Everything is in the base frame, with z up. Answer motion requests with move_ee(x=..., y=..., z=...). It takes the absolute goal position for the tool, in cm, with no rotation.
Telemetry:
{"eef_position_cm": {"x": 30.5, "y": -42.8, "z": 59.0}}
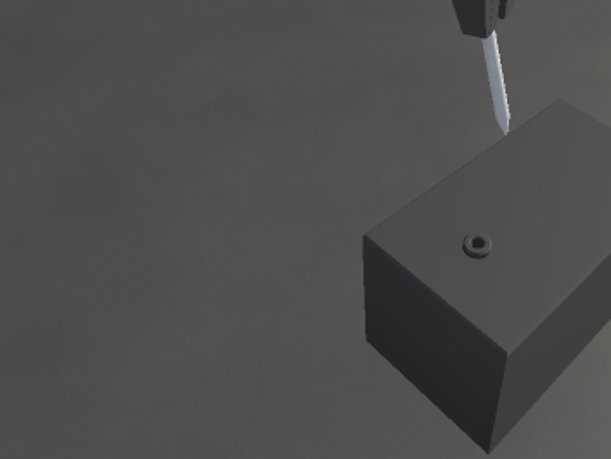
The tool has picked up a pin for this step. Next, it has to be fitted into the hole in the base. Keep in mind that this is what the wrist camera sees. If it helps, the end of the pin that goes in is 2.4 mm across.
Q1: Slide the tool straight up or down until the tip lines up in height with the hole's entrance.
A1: move_ee(x=30.5, y=-42.8, z=55.8)
